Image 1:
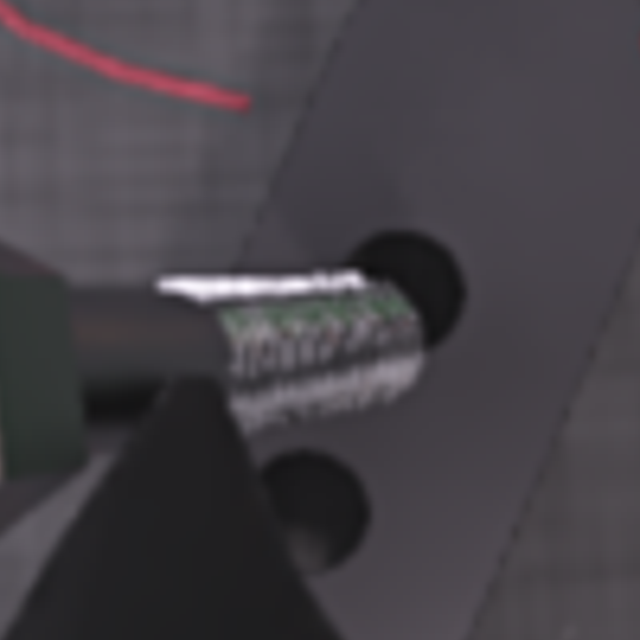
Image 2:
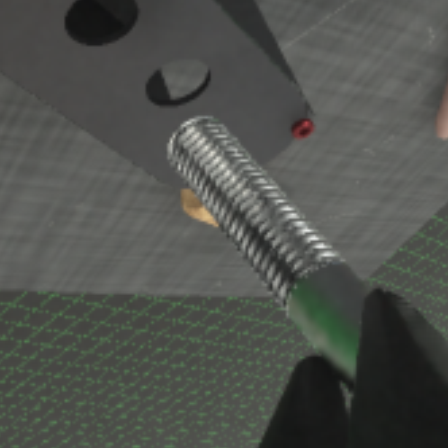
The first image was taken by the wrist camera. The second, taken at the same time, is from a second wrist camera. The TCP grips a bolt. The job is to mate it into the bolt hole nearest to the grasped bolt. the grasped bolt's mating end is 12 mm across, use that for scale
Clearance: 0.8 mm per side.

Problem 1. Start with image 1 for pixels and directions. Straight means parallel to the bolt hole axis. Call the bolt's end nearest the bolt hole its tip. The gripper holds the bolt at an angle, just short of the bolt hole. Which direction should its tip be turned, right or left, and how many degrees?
Left, 17 degrees
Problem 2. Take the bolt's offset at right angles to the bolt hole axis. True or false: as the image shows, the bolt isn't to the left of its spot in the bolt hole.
False
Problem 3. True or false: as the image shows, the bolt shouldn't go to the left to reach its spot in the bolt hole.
True
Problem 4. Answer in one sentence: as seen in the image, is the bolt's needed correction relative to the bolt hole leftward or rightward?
Its needed correction is rightward.
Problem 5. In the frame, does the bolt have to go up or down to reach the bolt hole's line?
It has to go up in the frame.
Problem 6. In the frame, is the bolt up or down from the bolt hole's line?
It's down from the line in the frame.
